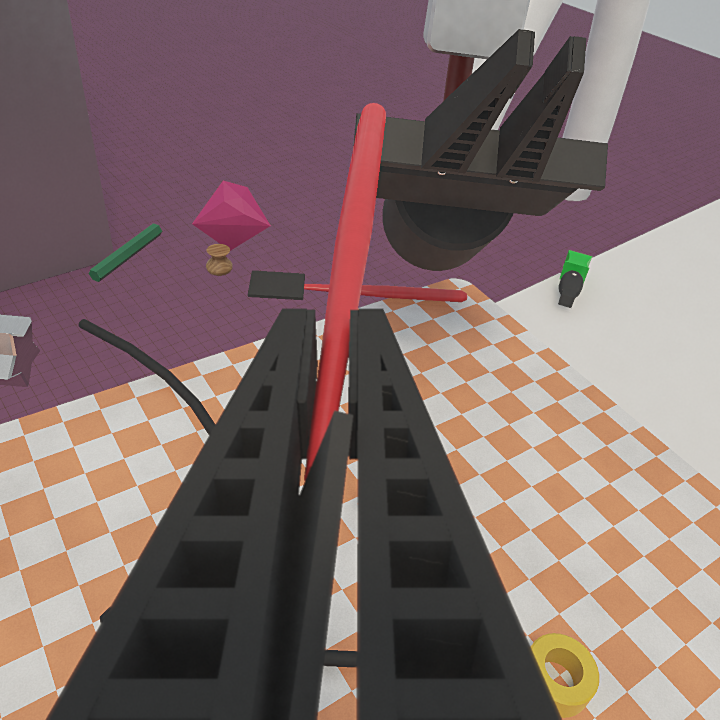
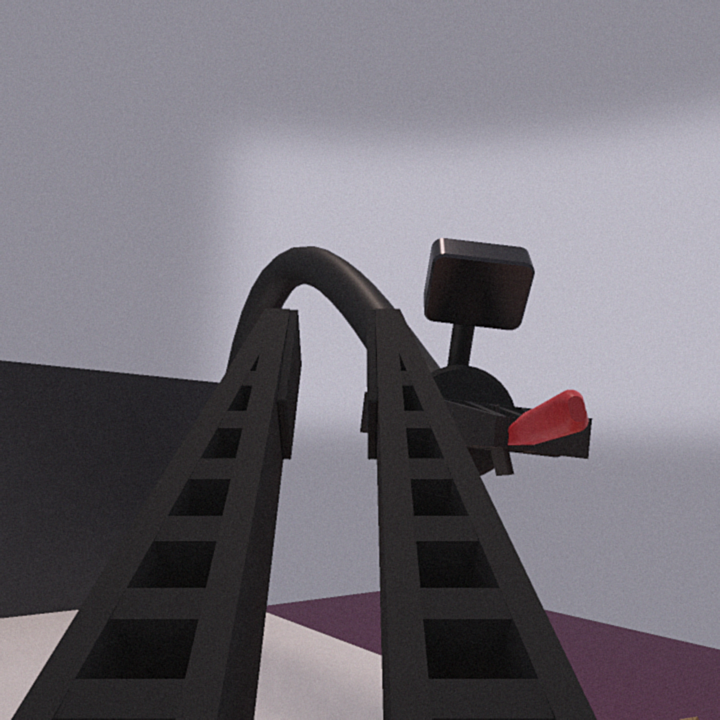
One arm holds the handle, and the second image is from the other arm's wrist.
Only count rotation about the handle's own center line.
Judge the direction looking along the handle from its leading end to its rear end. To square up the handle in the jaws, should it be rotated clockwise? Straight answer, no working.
yes
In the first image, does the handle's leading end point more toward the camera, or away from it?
away
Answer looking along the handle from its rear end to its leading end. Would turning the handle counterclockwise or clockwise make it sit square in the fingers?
counterclockwise
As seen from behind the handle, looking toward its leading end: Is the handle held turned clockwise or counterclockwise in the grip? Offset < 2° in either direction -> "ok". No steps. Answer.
clockwise
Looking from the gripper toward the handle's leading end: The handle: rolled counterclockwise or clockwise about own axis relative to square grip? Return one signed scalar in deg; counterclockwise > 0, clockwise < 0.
-17
